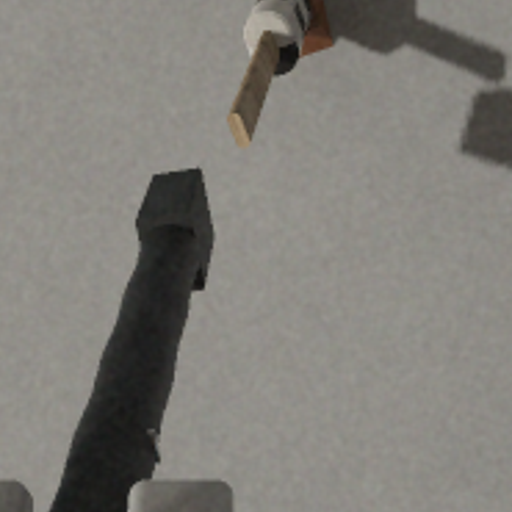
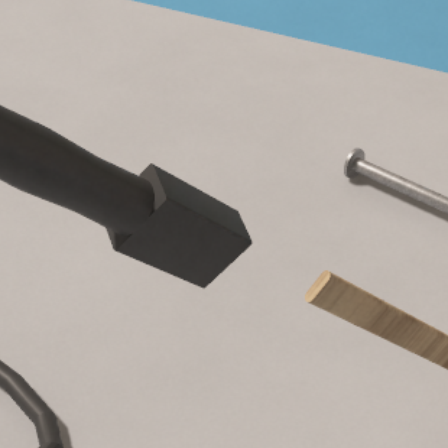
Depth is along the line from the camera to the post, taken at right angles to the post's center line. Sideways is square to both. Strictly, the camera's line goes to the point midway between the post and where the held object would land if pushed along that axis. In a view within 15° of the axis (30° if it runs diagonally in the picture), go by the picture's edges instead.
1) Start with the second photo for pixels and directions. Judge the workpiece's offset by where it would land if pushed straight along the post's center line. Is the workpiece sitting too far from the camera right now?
Yes

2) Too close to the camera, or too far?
Too far.

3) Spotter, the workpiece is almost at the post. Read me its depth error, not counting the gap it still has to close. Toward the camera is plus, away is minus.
-9.0 mm

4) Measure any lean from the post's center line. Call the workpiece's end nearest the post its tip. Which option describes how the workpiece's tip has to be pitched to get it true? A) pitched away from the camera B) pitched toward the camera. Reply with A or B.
B

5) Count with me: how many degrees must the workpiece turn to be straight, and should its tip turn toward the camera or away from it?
5 degrees, toward the camera.

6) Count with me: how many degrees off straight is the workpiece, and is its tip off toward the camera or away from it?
5 degrees, away from the camera.

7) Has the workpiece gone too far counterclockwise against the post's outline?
No

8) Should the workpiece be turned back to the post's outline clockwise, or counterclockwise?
counterclockwise
